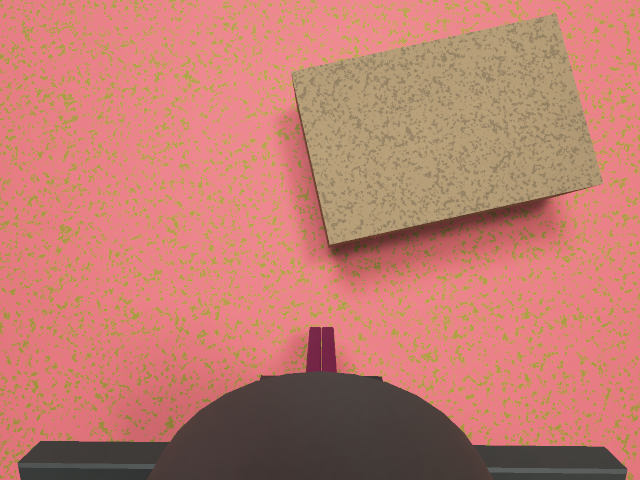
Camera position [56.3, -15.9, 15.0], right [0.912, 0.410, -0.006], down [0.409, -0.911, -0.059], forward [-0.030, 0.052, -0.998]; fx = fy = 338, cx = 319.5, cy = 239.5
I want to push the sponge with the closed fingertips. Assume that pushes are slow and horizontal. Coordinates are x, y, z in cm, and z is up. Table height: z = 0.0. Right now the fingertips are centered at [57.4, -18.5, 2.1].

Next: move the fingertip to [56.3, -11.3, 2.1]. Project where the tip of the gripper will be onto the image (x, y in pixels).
[372, 151]

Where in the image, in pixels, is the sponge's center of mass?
[432, 140]

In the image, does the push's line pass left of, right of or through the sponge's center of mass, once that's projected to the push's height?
Left of it

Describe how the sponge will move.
It slides, and turns clockwise by about 25° (seen from above).
